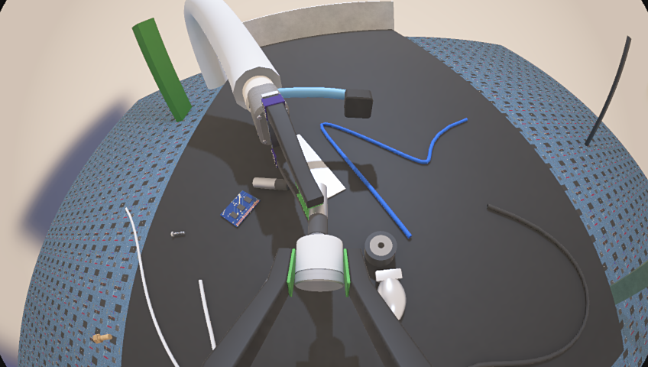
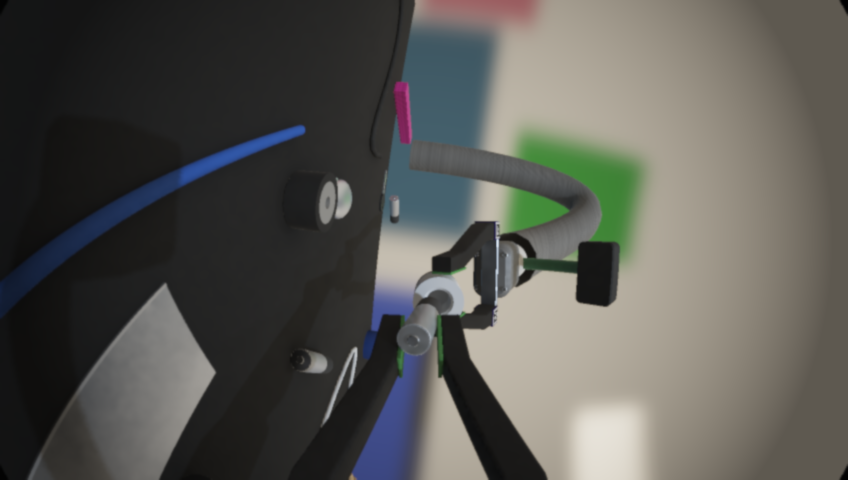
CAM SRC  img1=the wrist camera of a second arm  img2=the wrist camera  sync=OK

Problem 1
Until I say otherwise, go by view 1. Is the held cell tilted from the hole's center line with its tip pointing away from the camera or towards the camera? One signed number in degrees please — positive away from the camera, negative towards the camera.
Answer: -8
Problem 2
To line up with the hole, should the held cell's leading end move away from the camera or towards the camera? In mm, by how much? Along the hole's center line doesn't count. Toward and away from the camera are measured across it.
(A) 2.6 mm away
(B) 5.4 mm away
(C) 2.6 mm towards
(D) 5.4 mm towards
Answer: D
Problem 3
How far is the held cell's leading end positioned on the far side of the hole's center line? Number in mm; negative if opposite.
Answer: 5.4
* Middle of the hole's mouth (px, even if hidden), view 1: [319, 244]
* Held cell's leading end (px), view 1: [317, 237]
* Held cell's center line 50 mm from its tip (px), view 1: [319, 188]
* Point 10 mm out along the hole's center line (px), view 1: [319, 231]
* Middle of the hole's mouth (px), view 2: [438, 302]
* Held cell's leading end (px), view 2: [429, 308]
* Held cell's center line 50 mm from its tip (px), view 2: [413, 340]
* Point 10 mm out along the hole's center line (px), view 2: [439, 306]
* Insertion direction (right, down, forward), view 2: [0.01, -0.04, 1.00]
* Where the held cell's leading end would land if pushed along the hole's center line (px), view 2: [429, 305]
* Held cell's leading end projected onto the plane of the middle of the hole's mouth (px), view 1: [317, 247]
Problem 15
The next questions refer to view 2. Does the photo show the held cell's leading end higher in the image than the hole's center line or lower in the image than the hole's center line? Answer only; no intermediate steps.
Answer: Lower
